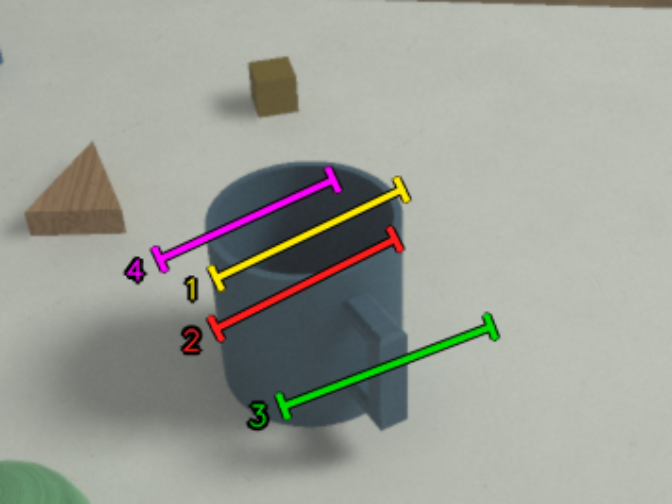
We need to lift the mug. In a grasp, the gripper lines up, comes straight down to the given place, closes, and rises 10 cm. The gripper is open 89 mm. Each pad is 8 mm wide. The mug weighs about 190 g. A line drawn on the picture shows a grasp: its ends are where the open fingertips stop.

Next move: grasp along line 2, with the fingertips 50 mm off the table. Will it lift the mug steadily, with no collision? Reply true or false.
true
